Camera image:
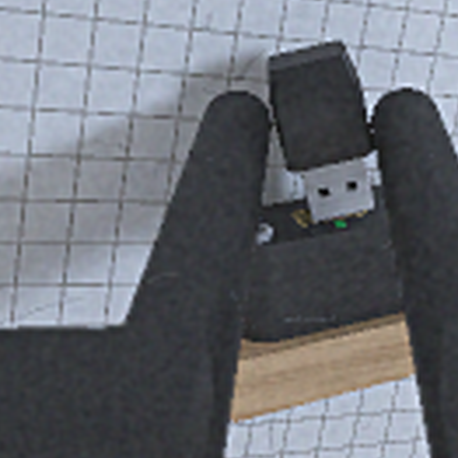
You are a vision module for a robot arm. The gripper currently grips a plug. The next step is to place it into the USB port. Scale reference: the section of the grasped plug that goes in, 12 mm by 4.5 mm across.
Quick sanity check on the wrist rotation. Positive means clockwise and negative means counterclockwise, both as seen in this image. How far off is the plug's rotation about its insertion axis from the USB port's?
16°
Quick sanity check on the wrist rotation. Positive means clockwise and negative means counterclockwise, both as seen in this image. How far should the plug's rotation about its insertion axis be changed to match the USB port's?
-16°
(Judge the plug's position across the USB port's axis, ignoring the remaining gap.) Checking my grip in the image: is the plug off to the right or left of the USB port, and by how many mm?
Right, 2.6 mm
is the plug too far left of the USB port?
no
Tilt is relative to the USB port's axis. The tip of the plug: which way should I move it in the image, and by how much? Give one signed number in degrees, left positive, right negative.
11°
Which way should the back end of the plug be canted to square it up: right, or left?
It should be canted right.
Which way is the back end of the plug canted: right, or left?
It's canted left.
